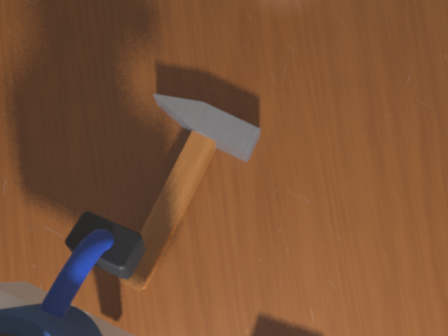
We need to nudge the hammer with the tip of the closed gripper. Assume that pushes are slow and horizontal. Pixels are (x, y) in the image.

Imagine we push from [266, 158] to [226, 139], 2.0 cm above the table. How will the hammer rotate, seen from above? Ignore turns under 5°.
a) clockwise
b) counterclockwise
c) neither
c
